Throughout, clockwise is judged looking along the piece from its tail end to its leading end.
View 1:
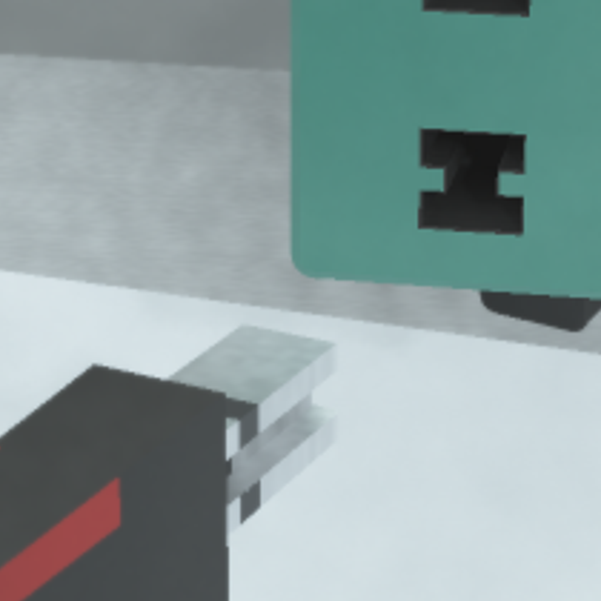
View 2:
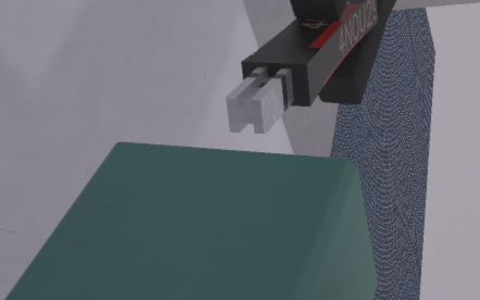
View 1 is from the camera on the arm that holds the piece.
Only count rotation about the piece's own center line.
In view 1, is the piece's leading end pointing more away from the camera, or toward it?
away
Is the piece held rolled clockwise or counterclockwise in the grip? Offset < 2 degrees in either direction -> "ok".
ok
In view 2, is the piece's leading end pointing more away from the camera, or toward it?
toward
